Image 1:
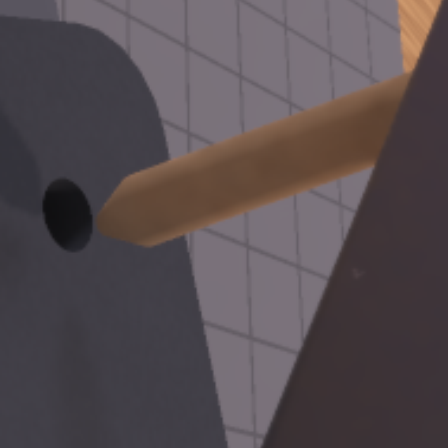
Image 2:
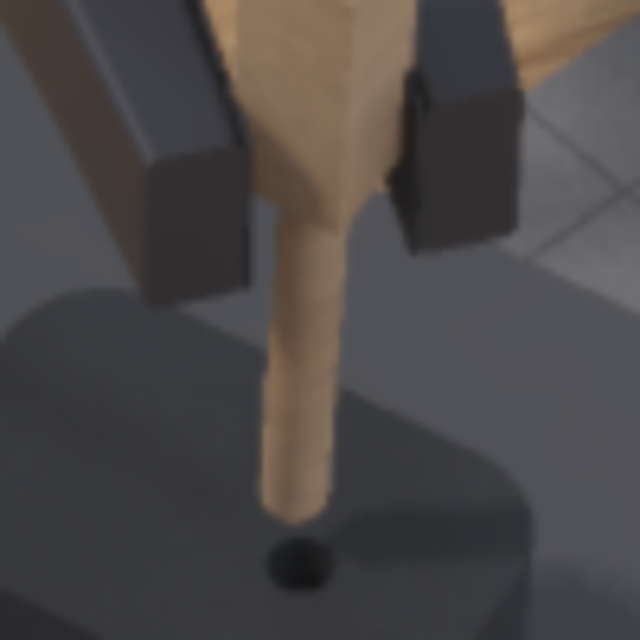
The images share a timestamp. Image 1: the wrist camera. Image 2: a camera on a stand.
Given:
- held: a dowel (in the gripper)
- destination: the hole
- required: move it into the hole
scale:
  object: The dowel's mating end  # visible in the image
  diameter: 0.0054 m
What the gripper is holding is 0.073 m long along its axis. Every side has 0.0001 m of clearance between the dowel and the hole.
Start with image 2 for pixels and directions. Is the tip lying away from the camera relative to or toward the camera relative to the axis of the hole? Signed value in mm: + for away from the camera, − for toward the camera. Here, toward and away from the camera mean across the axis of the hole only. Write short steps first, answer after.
Image 2: tip at [292, 515], hole at [300, 565]
Image 1: tip at [104, 224], hole at [68, 214]
Let g be the gap along the axis, d the offset away from image 2's camera, and s the offset to the right in image 2
s ≈ -0.7 mm
In image 2 it looks 3.9 mm out along the axis: 0.6 g + 0.8 d = 3.9
In image 1 it looks 2.2 mm out along the axis: 0.81 g - 0.55 d - 0.22 s = 2.2
Solving: g = 3.9 mm, d = 2.0 mm
Answer: +2.0
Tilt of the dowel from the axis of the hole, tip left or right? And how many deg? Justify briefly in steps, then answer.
Tip at [292, 515]
50 mm back along its center line: [318, 127]
If it were straight, that would be at [298, 107]
The difference has a component of 20.4 px right
At about 13.4 px/mm, that's 20.4 / 13.4 = 1.5 mm
Its rear end leans asin(1.5 / 50) = 2° that way, so its tip points left
Answer: left, 2°
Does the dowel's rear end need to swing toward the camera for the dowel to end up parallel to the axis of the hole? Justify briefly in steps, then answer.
Tip at [292, 515]
50 mm back along its center line: [318, 127]
If it were straight, that would be at [298, 107]
The difference has a component of 19.3 px toward the camera
At about 10.21 px/mm, that's 19.3 / 10.21 = 1.9 mm
Its rear end leans asin(1.9 / 50) = 2° that way, so its tip points away from the camera
Answer: no
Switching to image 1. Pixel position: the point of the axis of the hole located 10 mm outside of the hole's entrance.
[181, 179]
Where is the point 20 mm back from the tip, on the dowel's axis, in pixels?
[340, 137]
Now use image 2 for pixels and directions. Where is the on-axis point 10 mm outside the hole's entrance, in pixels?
[302, 488]
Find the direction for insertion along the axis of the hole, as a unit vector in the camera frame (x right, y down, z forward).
[-0.01, 0.65, 0.76]
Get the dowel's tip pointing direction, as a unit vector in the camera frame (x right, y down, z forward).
[-0.03, 0.62, 0.79]
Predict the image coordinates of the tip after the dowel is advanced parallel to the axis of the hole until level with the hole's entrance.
[291, 544]
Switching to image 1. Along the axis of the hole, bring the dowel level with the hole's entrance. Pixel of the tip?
[60, 237]
